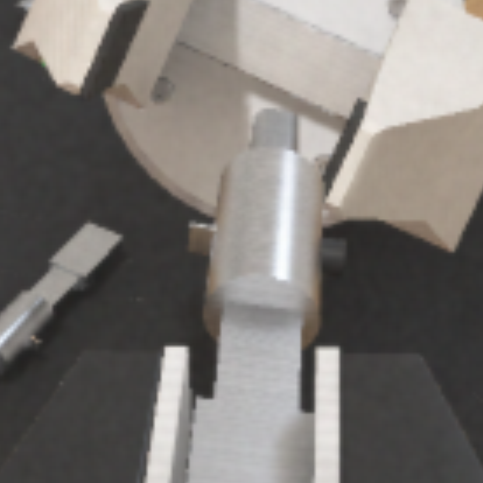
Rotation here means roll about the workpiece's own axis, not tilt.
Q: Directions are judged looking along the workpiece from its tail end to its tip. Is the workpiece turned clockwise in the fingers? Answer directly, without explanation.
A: yes

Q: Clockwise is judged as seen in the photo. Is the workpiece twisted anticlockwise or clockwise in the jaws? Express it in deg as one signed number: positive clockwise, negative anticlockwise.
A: 9

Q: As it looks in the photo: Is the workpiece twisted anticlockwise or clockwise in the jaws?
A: clockwise
